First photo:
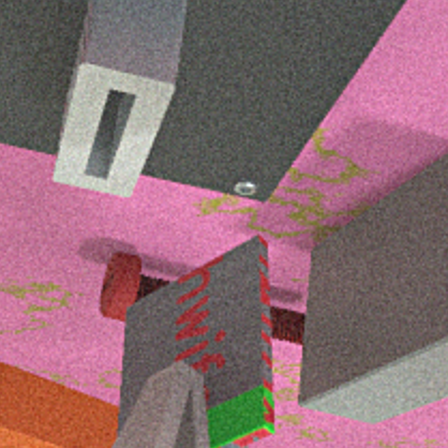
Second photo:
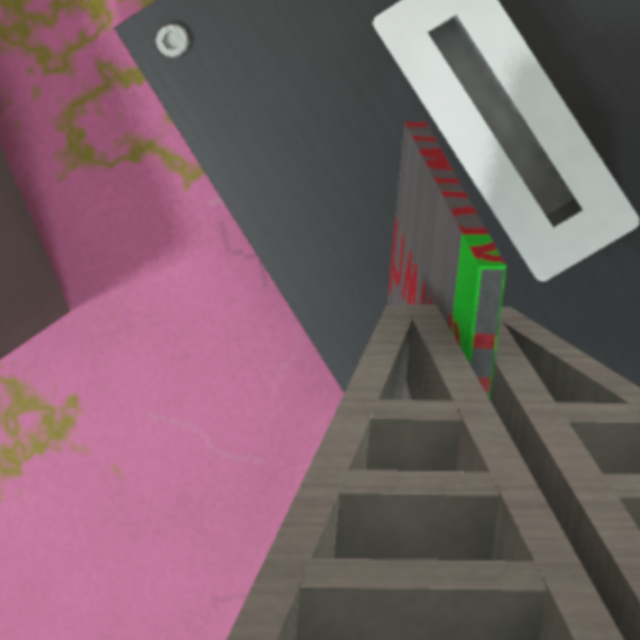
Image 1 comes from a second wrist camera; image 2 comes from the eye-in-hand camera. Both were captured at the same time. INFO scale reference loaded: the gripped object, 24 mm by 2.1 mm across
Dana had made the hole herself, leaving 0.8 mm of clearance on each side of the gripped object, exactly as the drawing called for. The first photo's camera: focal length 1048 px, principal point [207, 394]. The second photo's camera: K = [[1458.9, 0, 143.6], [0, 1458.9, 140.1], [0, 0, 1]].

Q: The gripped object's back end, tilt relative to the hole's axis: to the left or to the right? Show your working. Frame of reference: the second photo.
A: Leading end at [404, 235]
10 mm back along its center line: [423, 280]
If it were straight, that would be at [402, 248]
The difference has a component of 21.0 px to the right
At about 11.04 px/mm, that's 21.0 / 11.04 = 1.9 mm
Its back end leans asin(1.9 / 10) = 11° that way, so its leading end points to the left
Answer: Right
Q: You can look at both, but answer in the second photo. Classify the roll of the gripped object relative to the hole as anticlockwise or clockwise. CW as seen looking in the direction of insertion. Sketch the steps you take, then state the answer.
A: Across its leading end, its midline runs from [393, 235] to [414, 236]
Matched to the hole, that would run from [394, 241] to [413, 230]
So it's rolled about 36° clockwise
Answer: Clockwise
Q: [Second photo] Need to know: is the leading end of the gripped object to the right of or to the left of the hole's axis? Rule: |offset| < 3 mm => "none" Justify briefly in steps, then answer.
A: Leading end at [404, 235], hole at [504, 120]
Gap along the axis ≈ 20.1 mm
Pushed straight in, it lands at [406, 215]
Its miss has a component of 97.0 px to the left
Scale that way ≈ 9.18 px/mm
Offset = 97.0 / 9.18 = 10.6 mm
Answer: Left
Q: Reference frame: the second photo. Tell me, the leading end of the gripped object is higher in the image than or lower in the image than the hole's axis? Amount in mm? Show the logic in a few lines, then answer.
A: Leading end at [404, 235], hole at [504, 120]
Gap along the axis ≈ 20.1 mm
Pushed straight in, it lands at [406, 215]
Its miss has a component of 96.2 px toward the bottom of the picture
Scale that way ≈ 8.96 px/mm
Offset = 96.2 / 8.96 = 10.7 mm
Answer: 10.7 mm lower
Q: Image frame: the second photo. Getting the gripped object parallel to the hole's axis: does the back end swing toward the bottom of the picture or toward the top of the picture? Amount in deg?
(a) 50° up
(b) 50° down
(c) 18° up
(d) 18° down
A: c
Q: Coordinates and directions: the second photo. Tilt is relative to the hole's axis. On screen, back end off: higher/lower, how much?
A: Lower, 18°
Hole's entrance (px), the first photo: [108, 137]
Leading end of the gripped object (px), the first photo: [194, 275]
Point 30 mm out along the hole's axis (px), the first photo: [78, 328]
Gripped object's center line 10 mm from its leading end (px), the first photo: [193, 329]
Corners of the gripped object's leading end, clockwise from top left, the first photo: [126, 306], [258, 232], [267, 241], [135, 314]
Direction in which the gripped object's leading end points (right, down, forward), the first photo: [0.01, -0.80, 0.61]
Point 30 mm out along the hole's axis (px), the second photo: [522, 132]
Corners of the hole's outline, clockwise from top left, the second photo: [426, 32], [456, 13], [583, 210], [553, 228]
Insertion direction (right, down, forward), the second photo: [0.19, -0.05, 0.98]
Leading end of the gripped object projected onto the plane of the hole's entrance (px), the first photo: [210, 149]
